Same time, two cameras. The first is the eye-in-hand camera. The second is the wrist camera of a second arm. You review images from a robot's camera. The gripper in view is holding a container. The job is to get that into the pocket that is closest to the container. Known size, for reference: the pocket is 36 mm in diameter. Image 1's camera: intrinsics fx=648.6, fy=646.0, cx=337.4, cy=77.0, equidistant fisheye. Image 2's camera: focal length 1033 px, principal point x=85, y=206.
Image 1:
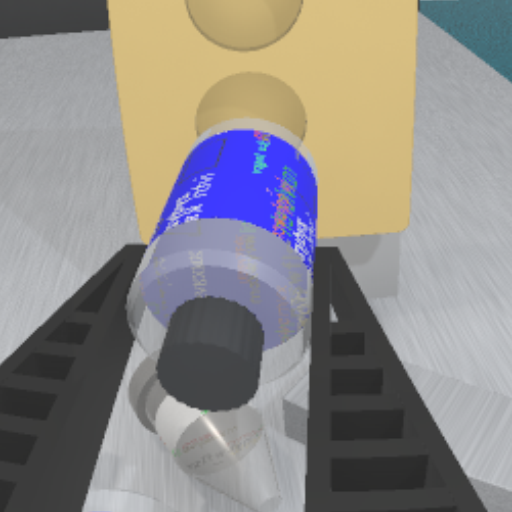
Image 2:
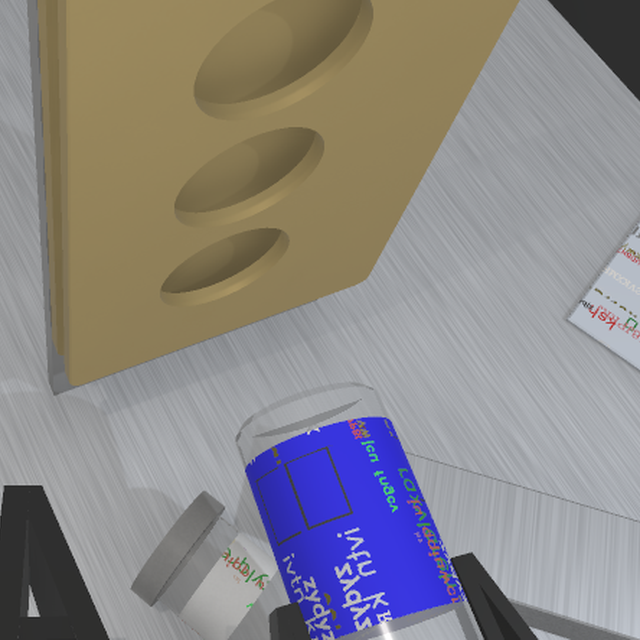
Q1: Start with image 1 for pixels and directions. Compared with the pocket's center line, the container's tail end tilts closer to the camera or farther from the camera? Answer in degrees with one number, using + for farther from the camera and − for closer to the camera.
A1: 1

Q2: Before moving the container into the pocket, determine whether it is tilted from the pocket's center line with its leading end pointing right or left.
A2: Right

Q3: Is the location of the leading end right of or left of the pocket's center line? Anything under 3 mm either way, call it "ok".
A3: ok

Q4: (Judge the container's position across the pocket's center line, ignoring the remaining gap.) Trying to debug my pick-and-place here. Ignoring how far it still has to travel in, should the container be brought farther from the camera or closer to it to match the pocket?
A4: Farther

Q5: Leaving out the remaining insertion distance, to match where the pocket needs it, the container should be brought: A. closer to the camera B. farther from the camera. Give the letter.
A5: B
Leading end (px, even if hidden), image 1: x=251, y=175
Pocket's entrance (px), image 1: x=251, y=124
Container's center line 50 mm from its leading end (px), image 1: x=224, y=295
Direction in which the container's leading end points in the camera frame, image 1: [-0.01, -0.34, 0.94]
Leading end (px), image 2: x=303, y=410
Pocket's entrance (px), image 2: x=224, y=268
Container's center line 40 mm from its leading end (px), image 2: x=370, y=585
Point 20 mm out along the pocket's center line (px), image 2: x=259, y=337
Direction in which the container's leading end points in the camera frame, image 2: [-0.25, -0.84, 0.49]
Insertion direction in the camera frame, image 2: [-0.36, -0.81, 0.47]
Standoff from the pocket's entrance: 41.4 mm
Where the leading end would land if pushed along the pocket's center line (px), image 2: x=227, y=262
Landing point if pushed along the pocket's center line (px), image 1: x=251, y=114
